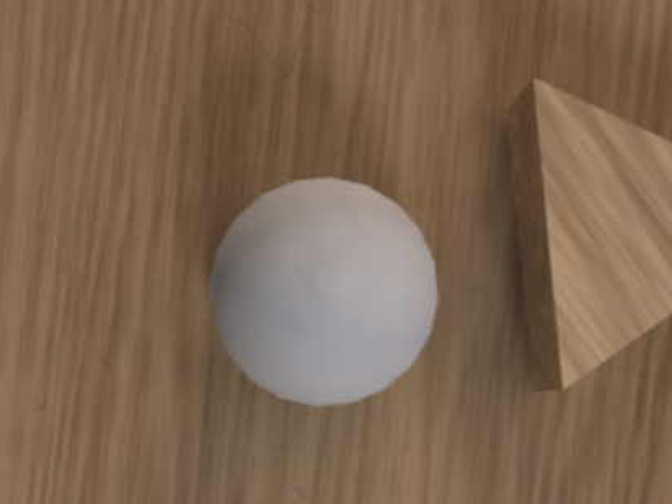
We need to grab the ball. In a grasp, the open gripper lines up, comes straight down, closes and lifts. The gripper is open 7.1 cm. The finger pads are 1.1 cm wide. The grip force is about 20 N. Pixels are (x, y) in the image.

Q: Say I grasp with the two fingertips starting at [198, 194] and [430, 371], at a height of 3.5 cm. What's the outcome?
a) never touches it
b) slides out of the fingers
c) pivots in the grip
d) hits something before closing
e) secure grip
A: e
